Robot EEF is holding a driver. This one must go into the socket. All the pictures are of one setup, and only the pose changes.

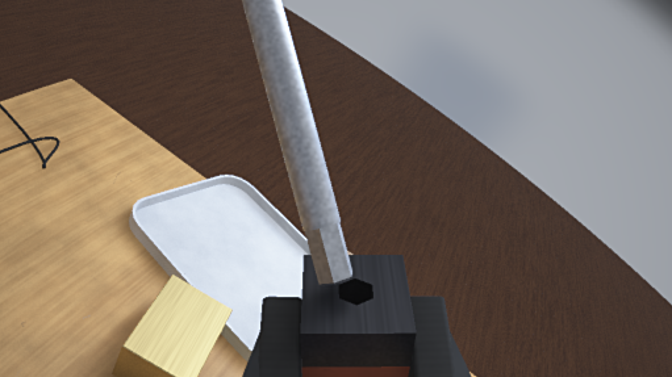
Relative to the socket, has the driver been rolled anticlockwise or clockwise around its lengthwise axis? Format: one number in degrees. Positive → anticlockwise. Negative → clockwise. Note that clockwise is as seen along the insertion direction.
-4
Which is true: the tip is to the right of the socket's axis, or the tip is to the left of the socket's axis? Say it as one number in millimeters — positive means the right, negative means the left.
-4
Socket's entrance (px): (356, 291)
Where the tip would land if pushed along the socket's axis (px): (336, 291)

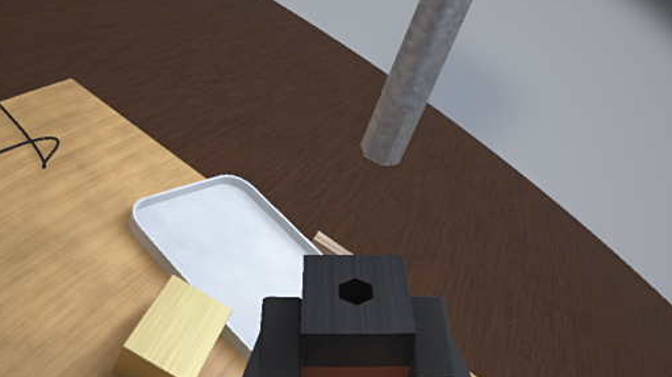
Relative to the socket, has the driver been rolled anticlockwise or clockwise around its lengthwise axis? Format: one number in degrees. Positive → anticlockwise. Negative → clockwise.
7
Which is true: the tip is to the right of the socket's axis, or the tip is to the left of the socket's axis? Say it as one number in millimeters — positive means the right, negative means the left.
2
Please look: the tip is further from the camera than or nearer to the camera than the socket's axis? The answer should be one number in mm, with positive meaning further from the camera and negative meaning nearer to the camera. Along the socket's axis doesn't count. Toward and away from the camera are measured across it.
3
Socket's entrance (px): (356, 291)
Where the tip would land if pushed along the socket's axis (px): (369, 280)
